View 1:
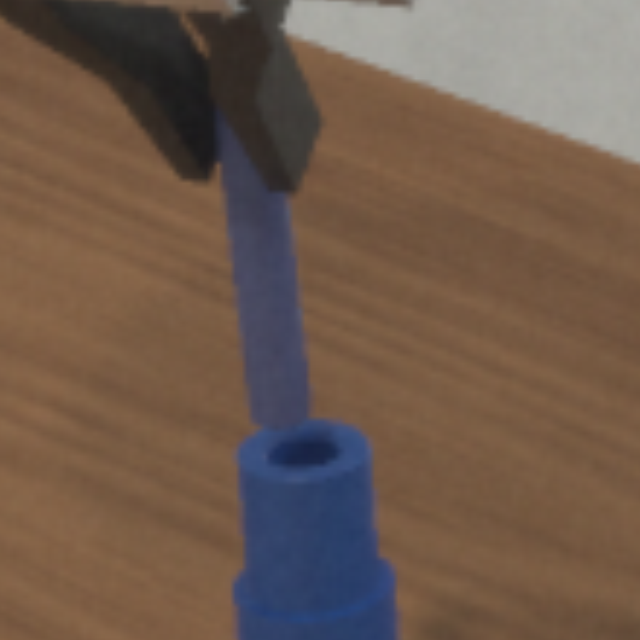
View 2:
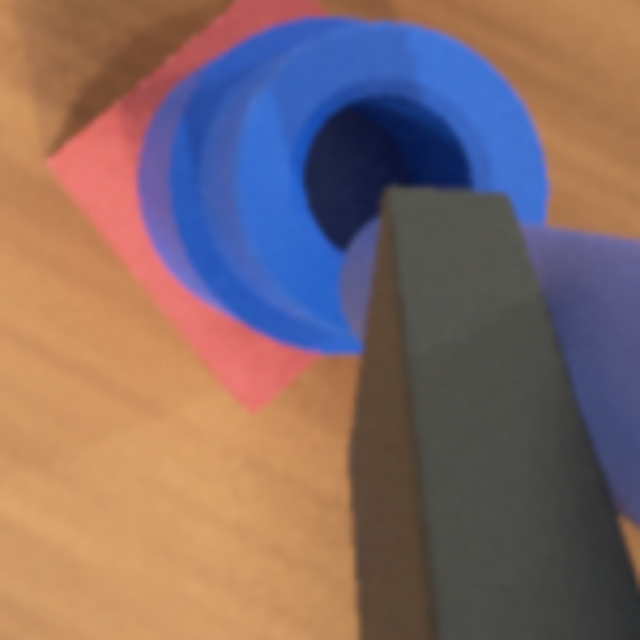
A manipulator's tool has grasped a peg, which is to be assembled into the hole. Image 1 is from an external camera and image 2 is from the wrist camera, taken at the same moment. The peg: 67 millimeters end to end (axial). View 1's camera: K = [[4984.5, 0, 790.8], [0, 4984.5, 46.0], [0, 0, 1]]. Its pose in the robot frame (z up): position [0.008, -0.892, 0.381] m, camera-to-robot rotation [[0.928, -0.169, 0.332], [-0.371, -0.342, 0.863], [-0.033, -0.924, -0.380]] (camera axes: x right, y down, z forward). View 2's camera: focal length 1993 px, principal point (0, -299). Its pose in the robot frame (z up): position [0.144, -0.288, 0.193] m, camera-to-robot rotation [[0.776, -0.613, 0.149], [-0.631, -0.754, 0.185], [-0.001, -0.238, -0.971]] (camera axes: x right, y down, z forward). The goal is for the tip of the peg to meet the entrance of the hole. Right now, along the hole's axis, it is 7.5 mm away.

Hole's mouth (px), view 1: (303, 448)
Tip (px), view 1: (281, 416)
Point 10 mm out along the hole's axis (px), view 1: (298, 382)
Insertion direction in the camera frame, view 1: [0.03, 0.92, 0.38]
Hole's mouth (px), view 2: (390, 181)
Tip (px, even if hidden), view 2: (417, 288)
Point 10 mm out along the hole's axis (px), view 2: (426, 180)
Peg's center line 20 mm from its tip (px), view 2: (498, 319)
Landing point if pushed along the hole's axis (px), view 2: (391, 282)
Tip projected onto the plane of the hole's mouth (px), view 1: (285, 466)
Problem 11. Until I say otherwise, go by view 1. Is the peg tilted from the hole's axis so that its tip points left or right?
Right
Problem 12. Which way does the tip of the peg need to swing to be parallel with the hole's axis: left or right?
Left
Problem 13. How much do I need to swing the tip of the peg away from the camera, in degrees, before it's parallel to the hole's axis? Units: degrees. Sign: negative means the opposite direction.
0
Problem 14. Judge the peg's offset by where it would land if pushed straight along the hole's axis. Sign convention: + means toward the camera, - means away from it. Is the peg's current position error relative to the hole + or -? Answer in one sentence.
The error is +.
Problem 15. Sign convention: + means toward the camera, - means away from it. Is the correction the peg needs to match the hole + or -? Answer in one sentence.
The correction is -.
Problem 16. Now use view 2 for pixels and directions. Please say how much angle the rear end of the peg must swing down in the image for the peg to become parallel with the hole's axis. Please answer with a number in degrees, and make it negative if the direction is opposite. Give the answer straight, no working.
-1
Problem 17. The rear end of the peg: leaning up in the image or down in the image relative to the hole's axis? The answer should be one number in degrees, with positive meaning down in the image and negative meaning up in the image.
1
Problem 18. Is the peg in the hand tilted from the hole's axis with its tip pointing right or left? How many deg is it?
2° right
